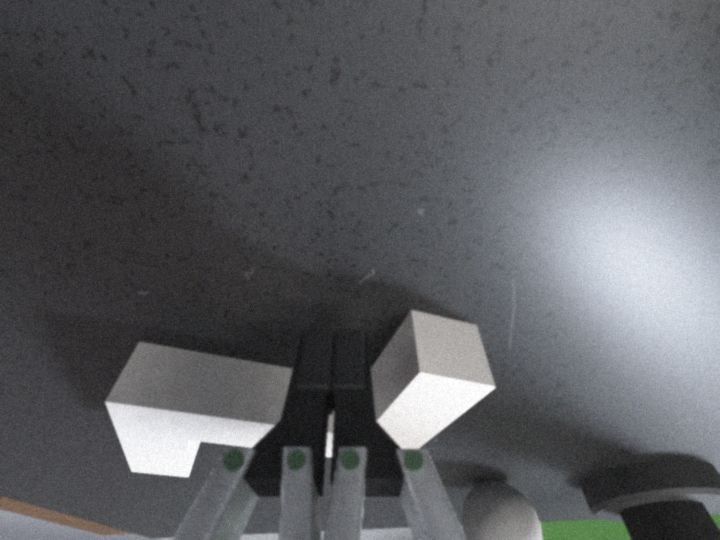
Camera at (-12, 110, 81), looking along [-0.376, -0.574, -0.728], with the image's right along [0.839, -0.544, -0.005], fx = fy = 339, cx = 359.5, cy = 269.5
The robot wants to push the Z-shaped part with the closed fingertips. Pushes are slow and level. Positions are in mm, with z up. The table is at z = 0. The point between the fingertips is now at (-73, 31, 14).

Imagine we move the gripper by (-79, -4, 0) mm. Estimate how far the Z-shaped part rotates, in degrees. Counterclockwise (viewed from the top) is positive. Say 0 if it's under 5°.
19

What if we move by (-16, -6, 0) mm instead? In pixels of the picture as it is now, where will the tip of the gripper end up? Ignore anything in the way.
(311, 366)

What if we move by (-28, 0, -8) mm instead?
(278, 350)

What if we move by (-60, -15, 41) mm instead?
(216, 519)
